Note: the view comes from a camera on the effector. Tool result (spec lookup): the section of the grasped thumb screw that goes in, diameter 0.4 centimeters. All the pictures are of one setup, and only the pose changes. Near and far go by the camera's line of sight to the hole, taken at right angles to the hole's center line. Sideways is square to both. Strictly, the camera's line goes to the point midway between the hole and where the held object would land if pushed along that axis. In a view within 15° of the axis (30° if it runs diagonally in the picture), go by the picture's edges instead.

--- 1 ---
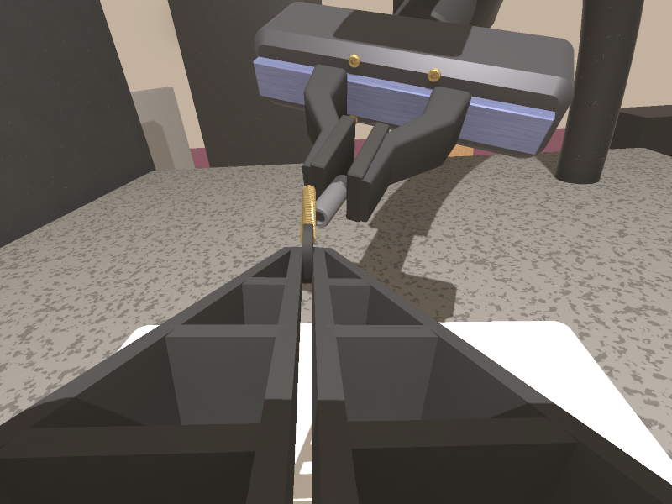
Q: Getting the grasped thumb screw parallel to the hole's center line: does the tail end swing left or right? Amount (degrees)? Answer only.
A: 21° left

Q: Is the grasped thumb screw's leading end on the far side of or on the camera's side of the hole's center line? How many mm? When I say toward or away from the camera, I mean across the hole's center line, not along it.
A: 7 mm to the camera's side

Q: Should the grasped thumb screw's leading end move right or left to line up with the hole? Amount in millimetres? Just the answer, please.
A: 7 mm right
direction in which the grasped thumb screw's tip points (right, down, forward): [-0.05, -0.68, 0.74]

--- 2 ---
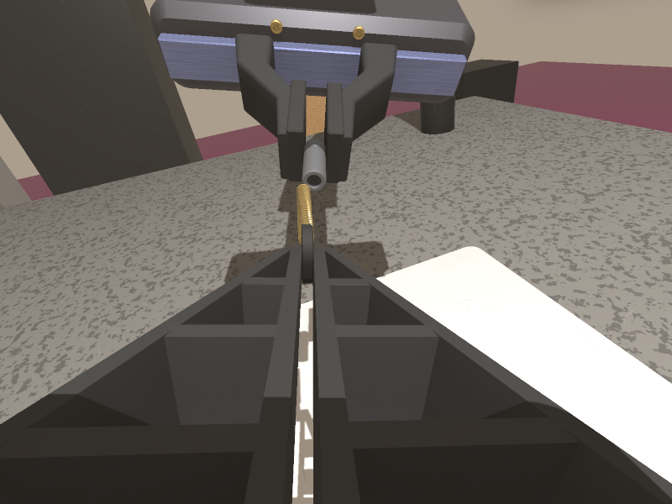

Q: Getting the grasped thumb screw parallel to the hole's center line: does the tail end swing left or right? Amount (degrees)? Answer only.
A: 4° left

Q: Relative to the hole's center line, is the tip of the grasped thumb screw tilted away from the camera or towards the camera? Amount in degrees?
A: 1° towards

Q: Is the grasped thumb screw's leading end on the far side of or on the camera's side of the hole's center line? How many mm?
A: 1 mm to the camera's side

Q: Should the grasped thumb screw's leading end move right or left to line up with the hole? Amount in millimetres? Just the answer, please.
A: 3 mm right
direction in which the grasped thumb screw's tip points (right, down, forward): [-0.10, -0.69, 0.72]

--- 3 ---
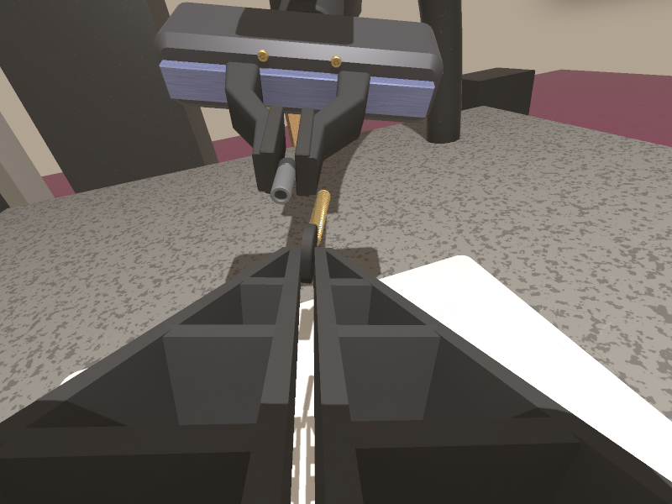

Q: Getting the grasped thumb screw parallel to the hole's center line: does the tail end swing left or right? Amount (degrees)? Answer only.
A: 5° right

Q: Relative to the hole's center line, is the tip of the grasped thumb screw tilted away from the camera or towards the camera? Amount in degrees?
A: 1° away

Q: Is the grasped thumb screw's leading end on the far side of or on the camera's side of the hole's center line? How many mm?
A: 14 mm to the camera's side

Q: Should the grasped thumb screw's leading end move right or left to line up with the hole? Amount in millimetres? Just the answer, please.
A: 14 mm left
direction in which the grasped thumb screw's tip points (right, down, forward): [0.10, -0.63, 0.77]

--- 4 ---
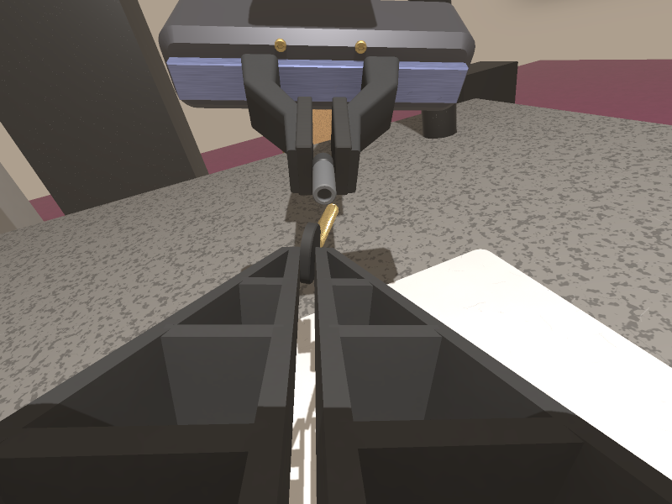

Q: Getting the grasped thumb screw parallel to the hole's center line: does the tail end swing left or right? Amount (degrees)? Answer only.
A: 13° right

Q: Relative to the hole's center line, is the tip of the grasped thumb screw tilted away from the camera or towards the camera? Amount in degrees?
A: 12° away

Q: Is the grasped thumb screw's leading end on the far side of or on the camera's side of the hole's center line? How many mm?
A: 2 mm to the far side

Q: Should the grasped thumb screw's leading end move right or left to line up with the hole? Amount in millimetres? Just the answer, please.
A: 2 mm left
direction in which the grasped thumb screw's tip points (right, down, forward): [0.18, -0.49, 0.85]

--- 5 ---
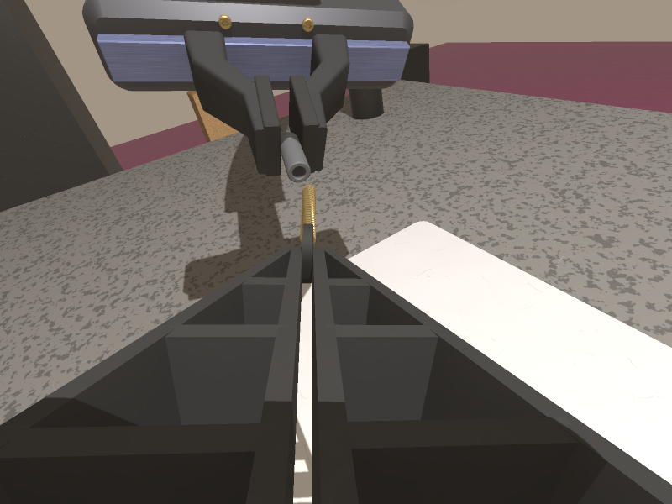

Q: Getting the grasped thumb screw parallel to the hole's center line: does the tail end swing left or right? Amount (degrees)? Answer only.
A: 11° right

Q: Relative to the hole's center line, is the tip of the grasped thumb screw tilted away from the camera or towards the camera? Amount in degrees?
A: 4° away

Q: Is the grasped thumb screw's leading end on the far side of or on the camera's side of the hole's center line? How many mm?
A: 0 mm

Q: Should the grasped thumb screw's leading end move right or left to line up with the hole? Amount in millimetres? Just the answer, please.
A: 1 mm left
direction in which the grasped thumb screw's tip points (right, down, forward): [-0.05, -0.68, 0.74]

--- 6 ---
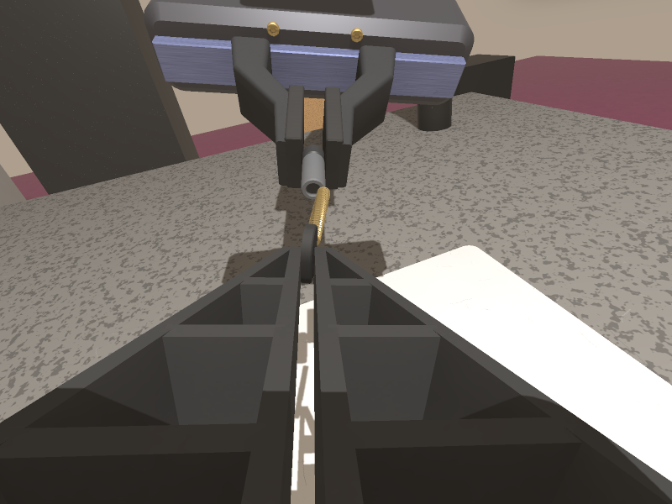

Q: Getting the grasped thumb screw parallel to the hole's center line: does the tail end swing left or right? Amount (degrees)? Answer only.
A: 8° right

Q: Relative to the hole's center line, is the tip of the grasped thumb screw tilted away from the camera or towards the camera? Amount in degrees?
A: 1° away

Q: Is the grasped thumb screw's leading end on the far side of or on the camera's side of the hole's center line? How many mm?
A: 1 mm to the camera's side

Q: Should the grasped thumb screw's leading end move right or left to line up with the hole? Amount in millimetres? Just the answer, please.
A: 3 mm left
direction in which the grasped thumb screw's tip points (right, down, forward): [0.10, -0.66, 0.74]

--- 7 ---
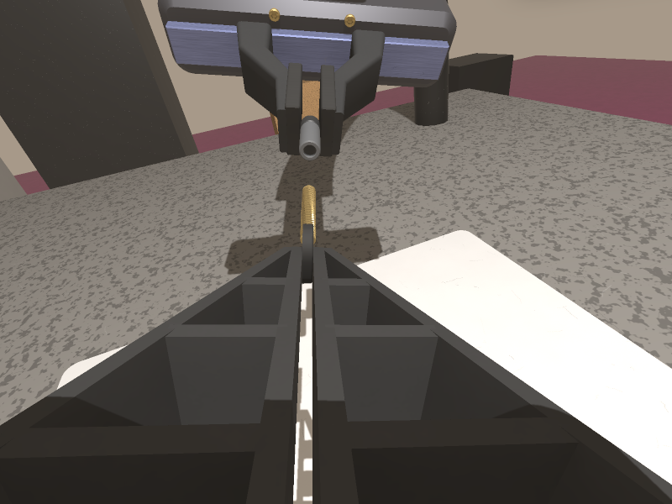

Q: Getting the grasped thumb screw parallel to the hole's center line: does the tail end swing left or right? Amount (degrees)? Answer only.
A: 0°

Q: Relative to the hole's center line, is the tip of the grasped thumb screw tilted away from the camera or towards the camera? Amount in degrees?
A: 0°

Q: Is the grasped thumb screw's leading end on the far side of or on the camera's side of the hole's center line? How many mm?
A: 0 mm

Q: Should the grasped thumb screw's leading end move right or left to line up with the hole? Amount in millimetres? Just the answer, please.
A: 0 mm
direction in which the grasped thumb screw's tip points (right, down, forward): [-0.05, -0.68, 0.74]
